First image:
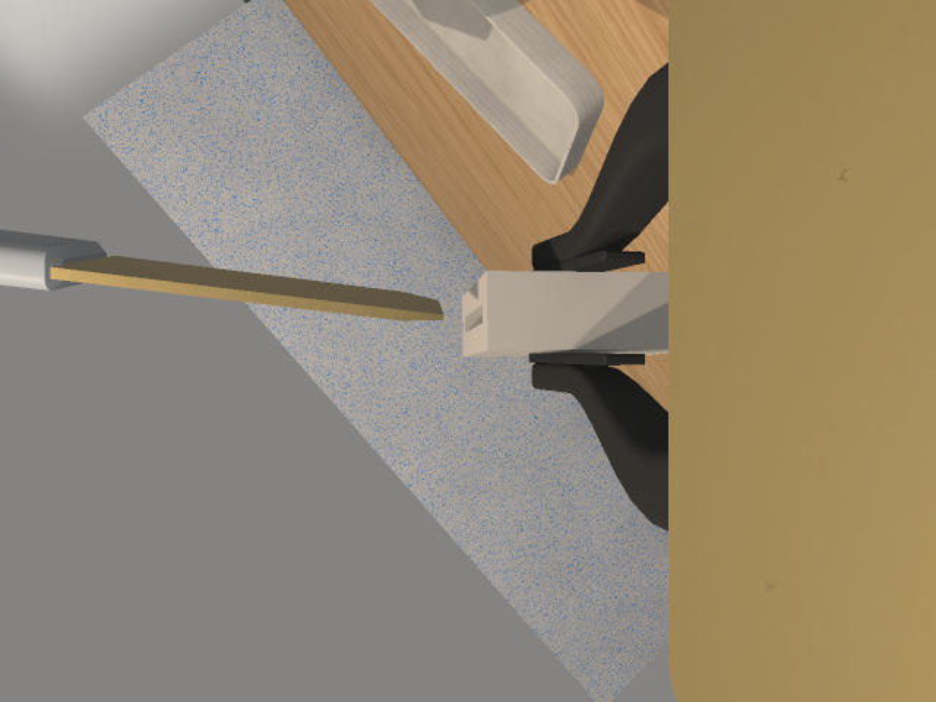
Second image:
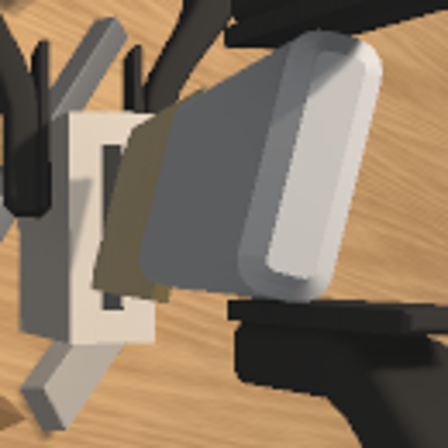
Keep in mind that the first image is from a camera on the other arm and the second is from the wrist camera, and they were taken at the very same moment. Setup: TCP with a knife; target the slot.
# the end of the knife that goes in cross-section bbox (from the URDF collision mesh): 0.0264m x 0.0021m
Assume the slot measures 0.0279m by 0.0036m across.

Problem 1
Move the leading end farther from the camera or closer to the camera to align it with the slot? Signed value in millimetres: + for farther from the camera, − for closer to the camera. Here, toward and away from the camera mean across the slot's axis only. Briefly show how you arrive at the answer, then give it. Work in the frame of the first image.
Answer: The first image: leading end at (440, 309), slot at (473, 319)
The second image: leading end at (111, 211), slot at (112, 227)
Let g be the gap along the axis, d the offset away from the first image's camera, and s the offset downward in the first image
s ≈ -2.1 mm
In the first image it looks 6.7 mm out along the axis: 0.99 g + 0.13 d = 6.7
In the second image it looks -2.6 mm across the axis (down is positive): 0.99 d + 0.17 s = -2.6
Solving: g = 7.1 mm, d = -2.3 mm
Answer: +2.3
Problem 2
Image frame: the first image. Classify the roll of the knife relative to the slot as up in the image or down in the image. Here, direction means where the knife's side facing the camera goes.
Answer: down
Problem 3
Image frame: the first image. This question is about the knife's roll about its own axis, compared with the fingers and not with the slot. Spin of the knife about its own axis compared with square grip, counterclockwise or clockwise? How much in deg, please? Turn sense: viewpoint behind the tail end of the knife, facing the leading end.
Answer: clockwise, 15°
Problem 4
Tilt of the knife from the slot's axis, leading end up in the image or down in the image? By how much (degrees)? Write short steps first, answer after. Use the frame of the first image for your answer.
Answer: Leading end at (440, 309)
50 mm back along its center line: (191, 279)
If it were straight, that would be at (189, 309)
The difference has a component of 30.8 px up in the image
At about 5.05 px/mm, that's 30.8 / 5.05 = 6.1 mm
Its tail end leans asin(6.1 / 50) = 7° that way, so its leading end points down in the image
Answer: down, 7°
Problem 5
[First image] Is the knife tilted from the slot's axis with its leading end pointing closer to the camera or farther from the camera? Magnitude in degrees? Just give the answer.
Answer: closer, 1°
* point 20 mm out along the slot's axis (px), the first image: (378, 320)
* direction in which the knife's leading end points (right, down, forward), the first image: [0.99, 0.11, 0.12]
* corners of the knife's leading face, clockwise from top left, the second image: (122, 154), (128, 155), (99, 269), (93, 268)
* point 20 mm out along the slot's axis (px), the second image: (143, 225)
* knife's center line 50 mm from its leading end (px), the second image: (159, 200)
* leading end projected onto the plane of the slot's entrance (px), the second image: (100, 213)
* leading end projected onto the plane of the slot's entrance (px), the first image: (474, 309)
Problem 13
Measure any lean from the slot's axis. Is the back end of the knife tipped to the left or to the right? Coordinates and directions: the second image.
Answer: left
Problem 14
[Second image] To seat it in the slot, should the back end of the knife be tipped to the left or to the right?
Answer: right
